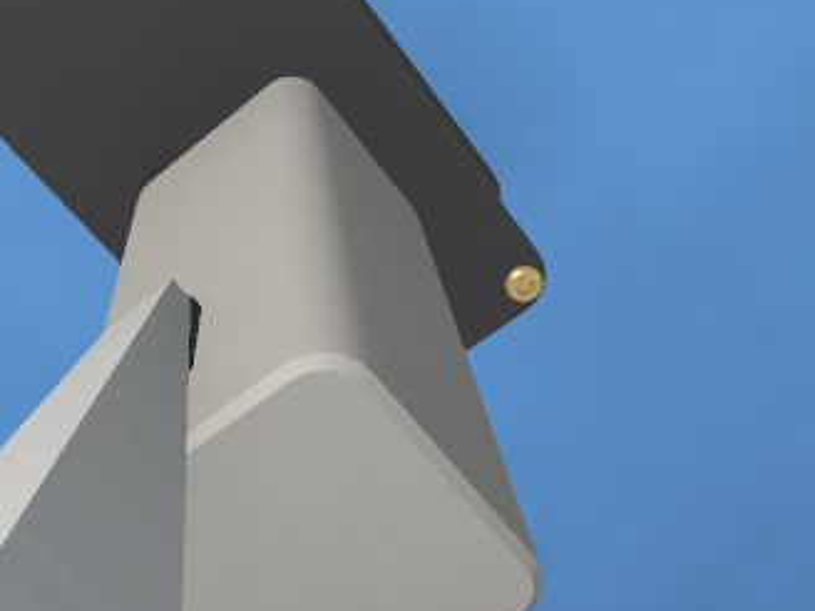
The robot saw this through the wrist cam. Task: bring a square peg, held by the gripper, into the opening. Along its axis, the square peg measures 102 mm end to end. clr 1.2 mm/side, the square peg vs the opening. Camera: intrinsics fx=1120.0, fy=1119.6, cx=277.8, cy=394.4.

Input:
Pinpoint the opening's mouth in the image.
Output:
[284, 206]
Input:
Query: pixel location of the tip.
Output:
[279, 216]
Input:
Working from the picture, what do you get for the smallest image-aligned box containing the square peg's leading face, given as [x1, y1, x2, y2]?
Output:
[133, 70, 422, 344]
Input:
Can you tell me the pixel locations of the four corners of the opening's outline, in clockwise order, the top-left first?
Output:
[121, 191], [303, 40], [444, 221], [267, 349]
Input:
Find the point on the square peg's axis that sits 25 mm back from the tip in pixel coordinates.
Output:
[282, 272]
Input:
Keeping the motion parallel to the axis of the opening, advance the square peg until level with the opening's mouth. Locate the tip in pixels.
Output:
[279, 210]
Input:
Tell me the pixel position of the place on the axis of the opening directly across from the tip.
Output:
[284, 212]
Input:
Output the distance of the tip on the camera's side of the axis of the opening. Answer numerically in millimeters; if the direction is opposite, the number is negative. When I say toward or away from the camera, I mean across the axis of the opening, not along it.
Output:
-0.6
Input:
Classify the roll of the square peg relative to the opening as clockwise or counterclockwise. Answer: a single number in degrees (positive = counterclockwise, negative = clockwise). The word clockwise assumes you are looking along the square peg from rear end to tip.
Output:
0
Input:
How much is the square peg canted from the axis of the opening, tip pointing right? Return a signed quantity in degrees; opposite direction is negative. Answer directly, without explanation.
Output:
0
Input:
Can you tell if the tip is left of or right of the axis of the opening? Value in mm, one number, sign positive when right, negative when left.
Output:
-1.0
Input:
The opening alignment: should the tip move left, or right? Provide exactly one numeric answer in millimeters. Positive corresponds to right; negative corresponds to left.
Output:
+1.0
